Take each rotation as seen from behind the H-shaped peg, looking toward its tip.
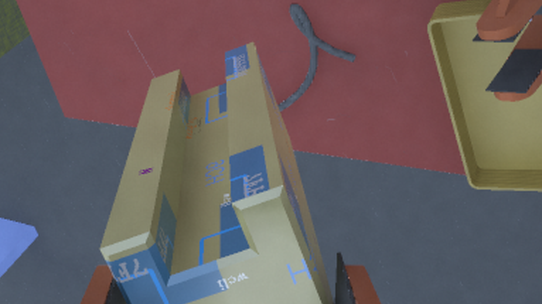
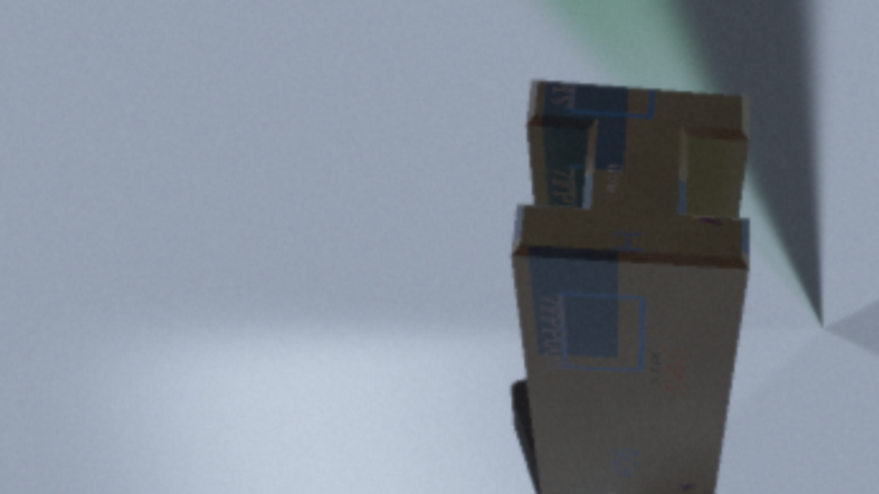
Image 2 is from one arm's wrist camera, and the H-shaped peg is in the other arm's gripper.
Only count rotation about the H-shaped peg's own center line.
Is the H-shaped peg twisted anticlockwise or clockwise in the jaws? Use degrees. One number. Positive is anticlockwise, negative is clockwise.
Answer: 20.6
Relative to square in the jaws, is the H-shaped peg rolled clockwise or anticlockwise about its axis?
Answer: Anticlockwise
